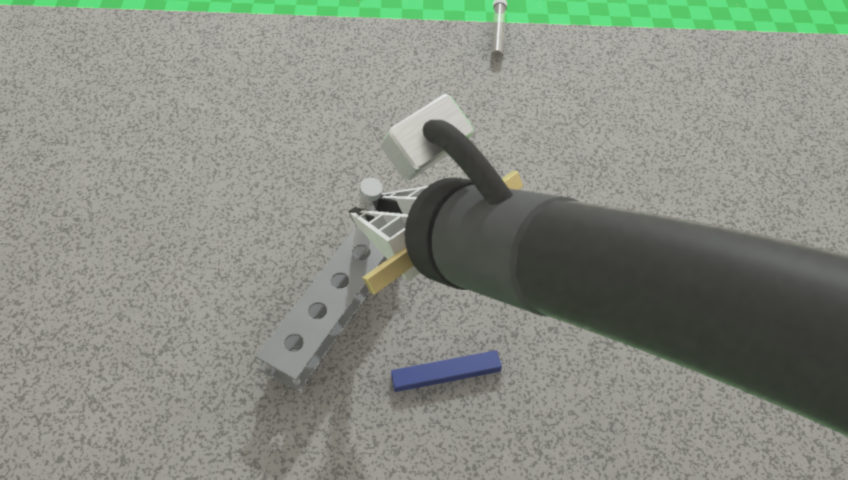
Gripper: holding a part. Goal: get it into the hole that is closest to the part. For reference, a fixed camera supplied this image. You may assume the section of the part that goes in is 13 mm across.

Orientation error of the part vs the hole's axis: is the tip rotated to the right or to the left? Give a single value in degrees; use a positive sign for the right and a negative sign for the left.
-7
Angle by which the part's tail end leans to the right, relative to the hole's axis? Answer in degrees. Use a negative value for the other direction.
7
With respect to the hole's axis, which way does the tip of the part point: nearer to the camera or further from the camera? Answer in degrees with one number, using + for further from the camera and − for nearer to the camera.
3
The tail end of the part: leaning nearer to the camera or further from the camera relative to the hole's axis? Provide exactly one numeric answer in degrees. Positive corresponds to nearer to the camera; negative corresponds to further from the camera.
3
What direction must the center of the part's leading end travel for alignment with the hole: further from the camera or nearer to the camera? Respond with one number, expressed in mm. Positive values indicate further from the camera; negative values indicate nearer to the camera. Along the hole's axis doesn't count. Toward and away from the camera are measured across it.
-0.9
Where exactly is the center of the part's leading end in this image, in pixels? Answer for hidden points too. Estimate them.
(360, 249)
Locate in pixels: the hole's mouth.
(361, 252)
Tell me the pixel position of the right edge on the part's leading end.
(367, 249)
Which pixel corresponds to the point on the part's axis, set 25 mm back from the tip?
(363, 232)
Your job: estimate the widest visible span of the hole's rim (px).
18
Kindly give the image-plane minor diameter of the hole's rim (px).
15
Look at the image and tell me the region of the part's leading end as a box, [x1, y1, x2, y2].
[353, 243, 367, 255]
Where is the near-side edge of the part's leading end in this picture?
(360, 255)
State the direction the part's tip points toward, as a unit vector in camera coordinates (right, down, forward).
[-0.16, 0.52, 0.84]
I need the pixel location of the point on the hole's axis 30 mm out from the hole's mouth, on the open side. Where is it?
(360, 230)
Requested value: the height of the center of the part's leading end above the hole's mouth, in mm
2.9
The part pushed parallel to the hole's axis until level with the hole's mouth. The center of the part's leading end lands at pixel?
(360, 251)
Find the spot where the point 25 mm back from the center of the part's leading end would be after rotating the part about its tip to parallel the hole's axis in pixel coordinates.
(359, 231)
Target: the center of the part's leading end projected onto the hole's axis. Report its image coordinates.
(361, 250)
